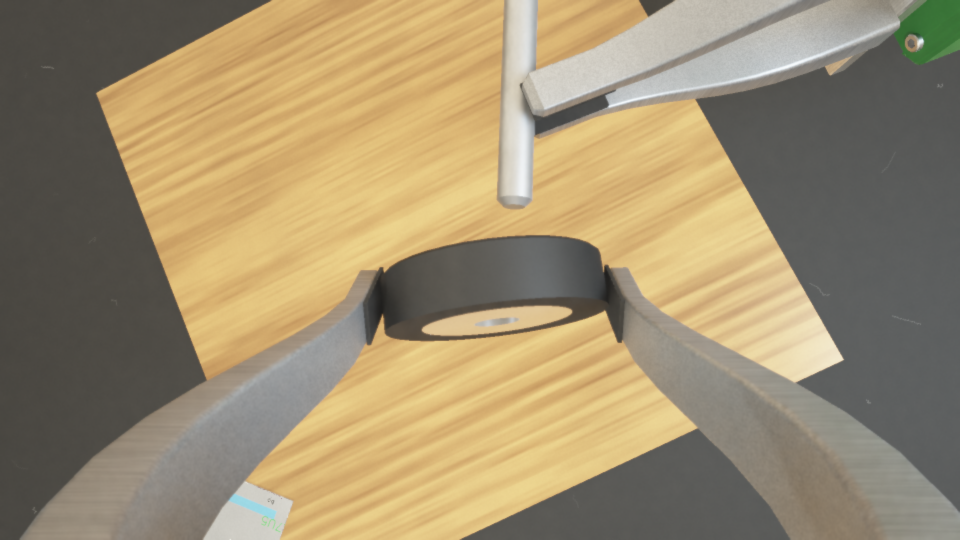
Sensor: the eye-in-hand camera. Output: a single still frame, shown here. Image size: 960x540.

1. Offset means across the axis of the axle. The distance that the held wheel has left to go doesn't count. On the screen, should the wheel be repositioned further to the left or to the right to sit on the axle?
It should be repositioned further to the right.

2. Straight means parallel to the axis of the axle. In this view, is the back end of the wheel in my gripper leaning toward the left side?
No

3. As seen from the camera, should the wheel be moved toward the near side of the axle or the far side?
near

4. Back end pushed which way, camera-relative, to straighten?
Away from the camera.
